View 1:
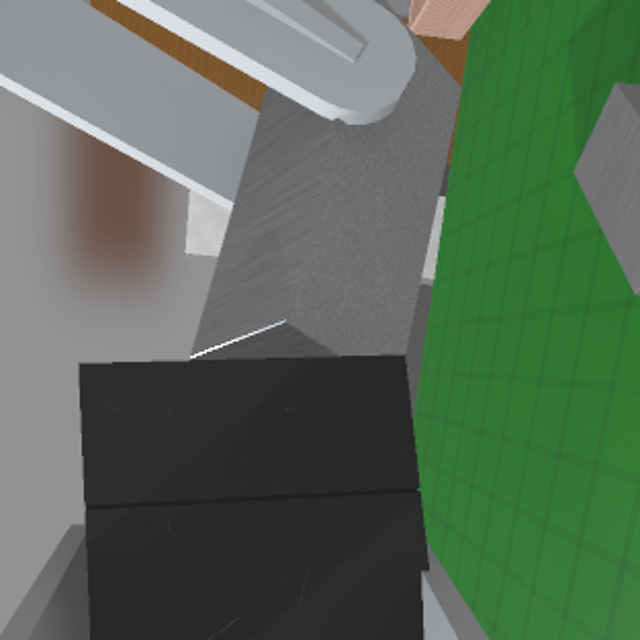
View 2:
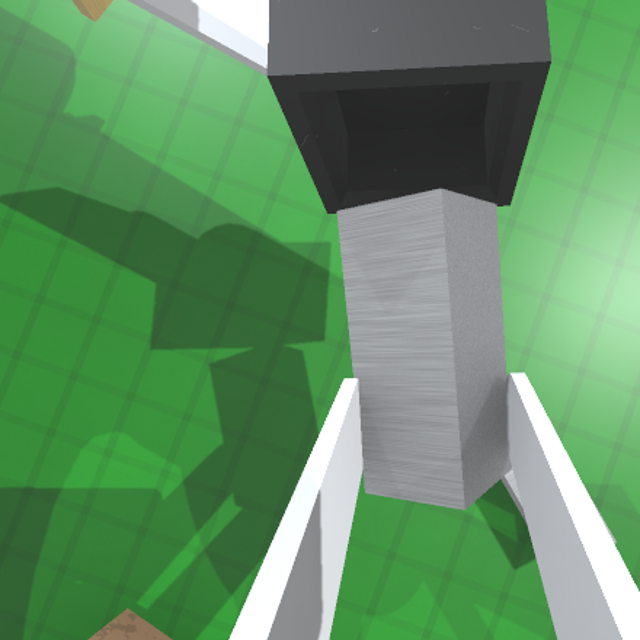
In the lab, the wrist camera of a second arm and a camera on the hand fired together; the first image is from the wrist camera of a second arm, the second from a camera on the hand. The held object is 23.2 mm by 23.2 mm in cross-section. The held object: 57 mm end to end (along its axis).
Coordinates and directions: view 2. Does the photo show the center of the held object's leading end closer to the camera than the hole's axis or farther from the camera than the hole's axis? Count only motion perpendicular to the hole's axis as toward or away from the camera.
Farther
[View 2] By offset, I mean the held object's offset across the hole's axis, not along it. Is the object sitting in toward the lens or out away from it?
out
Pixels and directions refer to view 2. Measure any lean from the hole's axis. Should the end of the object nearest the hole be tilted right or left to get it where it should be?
right
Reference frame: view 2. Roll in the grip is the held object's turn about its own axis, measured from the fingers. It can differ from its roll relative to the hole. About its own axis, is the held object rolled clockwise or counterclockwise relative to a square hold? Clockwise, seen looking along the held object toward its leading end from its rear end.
Counterclockwise
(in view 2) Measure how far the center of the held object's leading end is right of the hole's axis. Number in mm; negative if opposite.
0.6
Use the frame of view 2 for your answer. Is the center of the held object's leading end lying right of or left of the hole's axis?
Right
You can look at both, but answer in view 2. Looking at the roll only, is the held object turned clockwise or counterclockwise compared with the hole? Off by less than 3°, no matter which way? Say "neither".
Counterclockwise
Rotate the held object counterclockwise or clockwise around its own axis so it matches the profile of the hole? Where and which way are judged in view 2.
Clockwise
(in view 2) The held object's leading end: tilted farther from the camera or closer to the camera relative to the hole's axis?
Closer
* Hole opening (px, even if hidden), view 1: [229, 408]
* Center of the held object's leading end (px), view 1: [290, 375]
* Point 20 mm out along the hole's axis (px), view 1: [219, 283]
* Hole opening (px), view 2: [414, 154]
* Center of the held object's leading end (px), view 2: [419, 206]
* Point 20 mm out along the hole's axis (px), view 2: [417, 257]
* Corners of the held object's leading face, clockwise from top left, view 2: [336, 210], [441, 187], [496, 203], [403, 220]
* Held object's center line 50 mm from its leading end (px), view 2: [438, 449]
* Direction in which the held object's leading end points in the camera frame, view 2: [-0.08, -0.99, -0.13]
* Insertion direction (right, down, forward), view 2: [-0.03, -0.98, 0.19]
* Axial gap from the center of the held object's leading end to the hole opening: 4.9 mm
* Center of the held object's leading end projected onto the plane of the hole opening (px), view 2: [418, 184]
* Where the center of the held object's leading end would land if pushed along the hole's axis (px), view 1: [293, 406]
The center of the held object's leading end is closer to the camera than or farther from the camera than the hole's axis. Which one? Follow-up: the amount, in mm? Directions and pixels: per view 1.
Farther, 2.2 mm
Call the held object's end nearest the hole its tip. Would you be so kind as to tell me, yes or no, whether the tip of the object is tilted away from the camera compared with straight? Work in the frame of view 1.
No
